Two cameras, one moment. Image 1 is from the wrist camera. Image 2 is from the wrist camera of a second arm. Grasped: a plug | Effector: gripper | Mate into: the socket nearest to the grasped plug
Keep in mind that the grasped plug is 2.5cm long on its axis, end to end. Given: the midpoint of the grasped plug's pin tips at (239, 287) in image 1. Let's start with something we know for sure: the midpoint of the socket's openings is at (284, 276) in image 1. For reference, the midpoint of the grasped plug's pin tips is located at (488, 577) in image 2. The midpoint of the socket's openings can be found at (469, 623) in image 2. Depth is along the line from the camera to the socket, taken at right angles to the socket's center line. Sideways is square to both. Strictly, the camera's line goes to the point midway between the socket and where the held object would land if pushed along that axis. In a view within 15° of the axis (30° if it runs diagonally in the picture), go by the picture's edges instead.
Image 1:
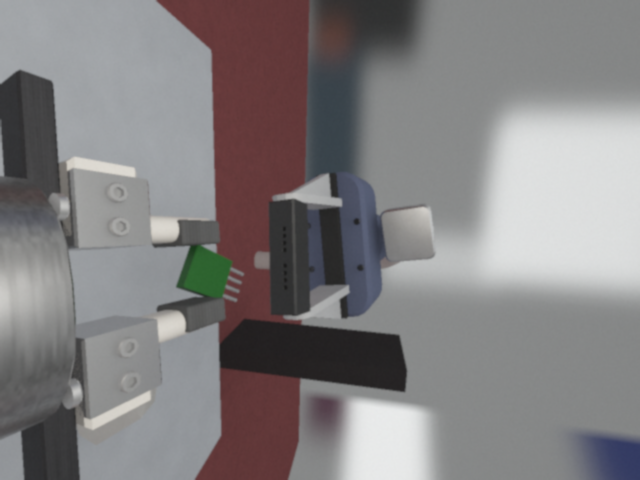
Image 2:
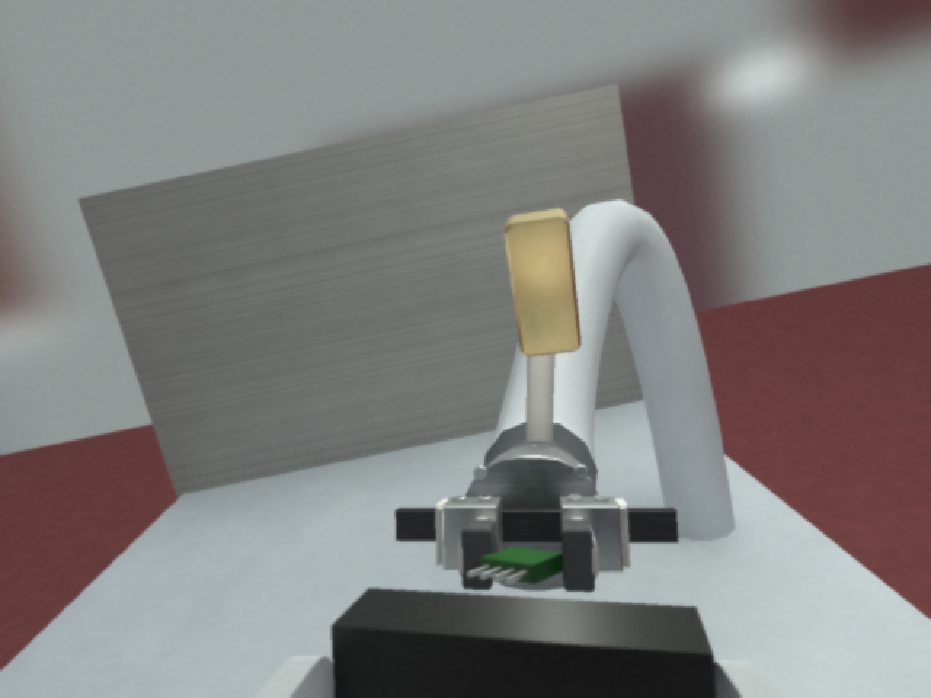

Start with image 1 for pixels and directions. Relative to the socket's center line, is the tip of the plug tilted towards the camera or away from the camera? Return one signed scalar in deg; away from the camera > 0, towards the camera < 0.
-7

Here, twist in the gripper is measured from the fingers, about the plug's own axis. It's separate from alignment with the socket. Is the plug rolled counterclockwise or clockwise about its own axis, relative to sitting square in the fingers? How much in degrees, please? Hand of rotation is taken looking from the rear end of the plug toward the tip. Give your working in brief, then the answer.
Across its tip, its midline runs from (235, 301) to (242, 273)
Square in the fingers, that would run from (235, 301) to (243, 272)
So it's rolled about 1° counterclockwise
Final answer: Counterclockwise, 1°

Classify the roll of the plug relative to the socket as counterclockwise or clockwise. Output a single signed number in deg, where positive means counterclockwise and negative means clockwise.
-1

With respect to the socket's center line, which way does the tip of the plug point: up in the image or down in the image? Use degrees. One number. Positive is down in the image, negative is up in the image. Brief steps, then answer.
Tip at (239, 287)
20 mm back along its center line: (198, 270)
If it were straight, that would be at (201, 291)
The difference has a component of 21.6 px up in the image
At about 2.97 px/mm, that's 21.6 / 2.97 = 7.3 mm
Its rear end leans asin(7.3 / 20) = 21° that way, so its tip points down in the image
Final answer: +21

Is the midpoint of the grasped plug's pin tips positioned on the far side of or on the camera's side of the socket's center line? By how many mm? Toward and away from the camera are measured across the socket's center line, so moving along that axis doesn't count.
Far side, 3.8 mm

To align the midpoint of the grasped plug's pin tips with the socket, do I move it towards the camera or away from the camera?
Towards
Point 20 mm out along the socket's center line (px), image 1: (261, 278)
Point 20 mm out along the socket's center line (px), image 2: (491, 579)
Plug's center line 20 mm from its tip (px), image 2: (529, 561)
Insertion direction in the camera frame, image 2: [-0.24, -0.01, -0.97]
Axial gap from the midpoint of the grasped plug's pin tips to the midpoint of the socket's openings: 30.3 mm
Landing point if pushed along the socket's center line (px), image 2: (454, 642)
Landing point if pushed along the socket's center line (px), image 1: (278, 282)

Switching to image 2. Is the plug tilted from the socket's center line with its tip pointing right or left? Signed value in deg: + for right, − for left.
-22
